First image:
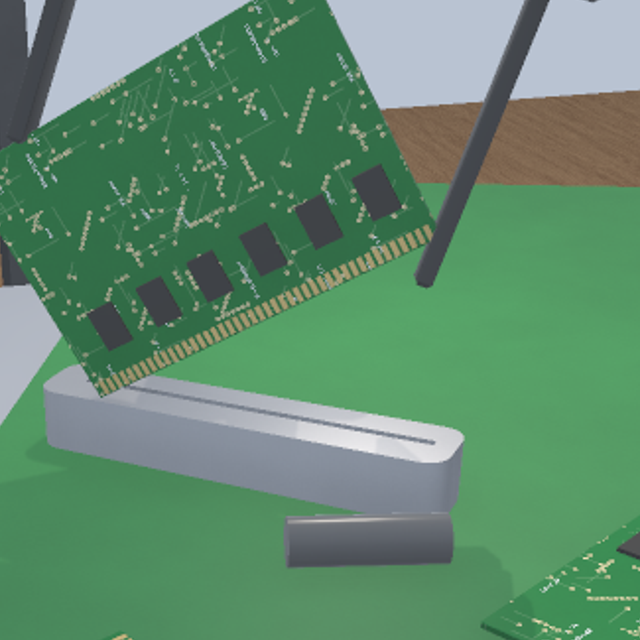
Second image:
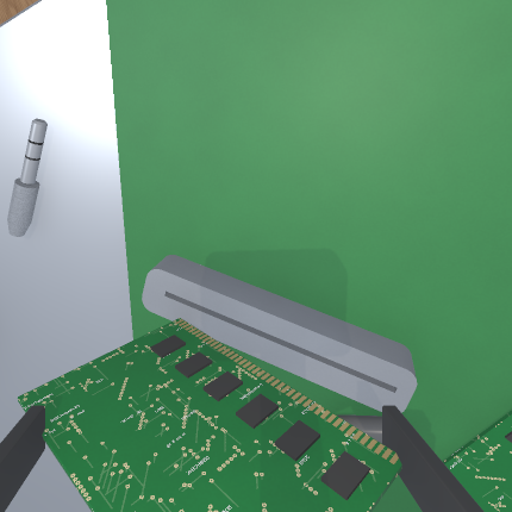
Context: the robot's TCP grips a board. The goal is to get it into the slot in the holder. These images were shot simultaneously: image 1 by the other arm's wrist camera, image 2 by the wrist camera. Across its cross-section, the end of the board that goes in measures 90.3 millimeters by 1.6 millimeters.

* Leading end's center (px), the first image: [260, 321]
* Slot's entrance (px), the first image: [250, 409]
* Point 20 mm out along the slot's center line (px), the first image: [251, 331]
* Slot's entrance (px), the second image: [273, 338]
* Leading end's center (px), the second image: [267, 373]
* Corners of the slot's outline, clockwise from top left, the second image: [169, 292], [392, 386], [390, 391], [168, 297]
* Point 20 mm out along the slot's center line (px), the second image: [262, 372]
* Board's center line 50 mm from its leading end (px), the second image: [137, 468]
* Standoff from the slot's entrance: 22 mm
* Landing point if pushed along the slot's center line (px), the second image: [278, 336]
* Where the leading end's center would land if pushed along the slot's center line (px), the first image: [259, 407]
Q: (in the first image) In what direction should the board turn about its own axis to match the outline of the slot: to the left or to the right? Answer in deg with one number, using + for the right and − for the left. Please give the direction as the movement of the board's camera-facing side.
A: -15
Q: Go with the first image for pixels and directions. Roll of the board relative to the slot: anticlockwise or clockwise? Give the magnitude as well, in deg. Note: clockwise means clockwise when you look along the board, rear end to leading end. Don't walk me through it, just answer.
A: Anticlockwise, 15 degrees
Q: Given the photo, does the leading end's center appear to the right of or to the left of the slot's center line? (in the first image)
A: Right
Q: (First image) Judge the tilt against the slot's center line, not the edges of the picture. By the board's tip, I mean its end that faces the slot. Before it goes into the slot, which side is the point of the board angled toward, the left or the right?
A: It's angled toward the right.
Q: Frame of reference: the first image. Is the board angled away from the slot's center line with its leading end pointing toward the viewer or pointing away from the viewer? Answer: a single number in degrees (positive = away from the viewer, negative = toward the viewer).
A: -3
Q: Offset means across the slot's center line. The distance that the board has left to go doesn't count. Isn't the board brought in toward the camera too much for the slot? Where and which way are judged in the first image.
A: No
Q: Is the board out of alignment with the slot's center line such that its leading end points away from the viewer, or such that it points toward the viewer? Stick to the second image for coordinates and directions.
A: Toward
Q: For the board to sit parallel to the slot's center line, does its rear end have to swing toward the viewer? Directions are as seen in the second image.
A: Yes
